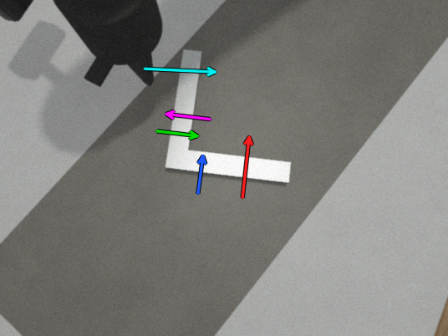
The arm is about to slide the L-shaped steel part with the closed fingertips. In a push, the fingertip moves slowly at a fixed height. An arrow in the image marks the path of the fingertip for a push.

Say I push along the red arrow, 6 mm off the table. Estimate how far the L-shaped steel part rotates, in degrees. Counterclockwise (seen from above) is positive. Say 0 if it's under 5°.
26
